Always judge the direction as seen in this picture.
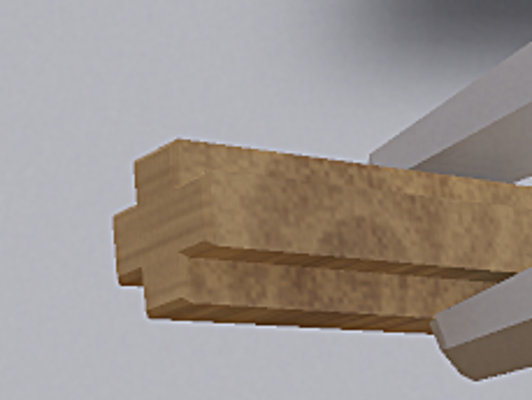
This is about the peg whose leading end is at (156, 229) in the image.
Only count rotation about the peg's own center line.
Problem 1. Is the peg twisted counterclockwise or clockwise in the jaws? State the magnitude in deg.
clockwise, 19.3 degrees
